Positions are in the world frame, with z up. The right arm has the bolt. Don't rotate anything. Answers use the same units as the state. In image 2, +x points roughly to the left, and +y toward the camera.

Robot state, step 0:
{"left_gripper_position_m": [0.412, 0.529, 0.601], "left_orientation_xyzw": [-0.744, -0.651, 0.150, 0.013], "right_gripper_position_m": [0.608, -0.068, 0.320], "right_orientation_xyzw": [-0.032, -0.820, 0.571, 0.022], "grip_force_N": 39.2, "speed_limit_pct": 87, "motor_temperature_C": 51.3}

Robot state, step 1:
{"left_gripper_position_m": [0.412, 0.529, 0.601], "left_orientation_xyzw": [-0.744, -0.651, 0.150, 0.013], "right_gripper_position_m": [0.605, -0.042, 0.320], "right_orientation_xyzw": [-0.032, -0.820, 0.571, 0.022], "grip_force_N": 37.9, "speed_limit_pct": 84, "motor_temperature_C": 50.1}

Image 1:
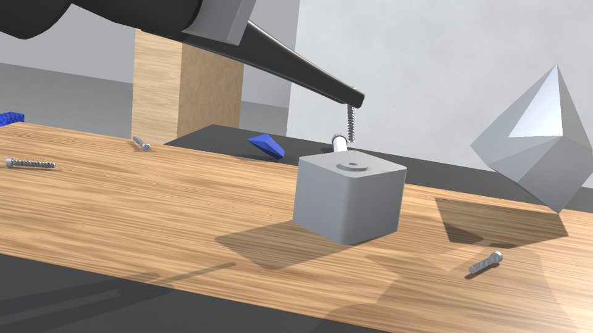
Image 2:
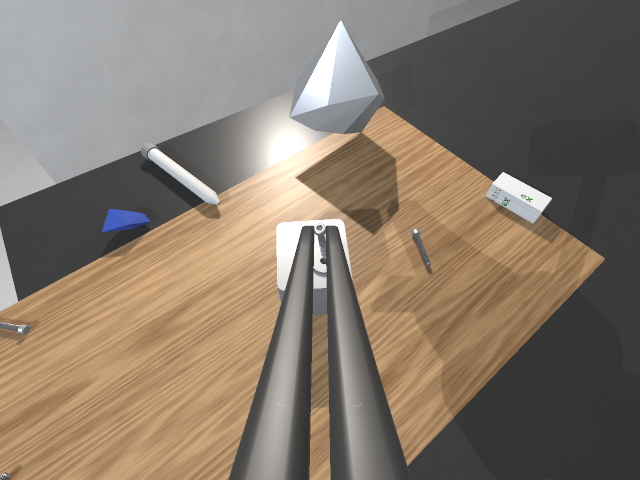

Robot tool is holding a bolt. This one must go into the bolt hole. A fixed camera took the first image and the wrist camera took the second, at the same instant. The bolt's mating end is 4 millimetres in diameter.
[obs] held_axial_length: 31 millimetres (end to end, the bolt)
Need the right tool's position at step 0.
[0.608, -0.068, 0.320]

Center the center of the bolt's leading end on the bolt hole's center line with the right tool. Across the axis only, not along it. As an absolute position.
[0.605, -0.046, 0.320]

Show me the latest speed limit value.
84%

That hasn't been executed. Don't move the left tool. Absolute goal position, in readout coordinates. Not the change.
[0.412, 0.529, 0.601]
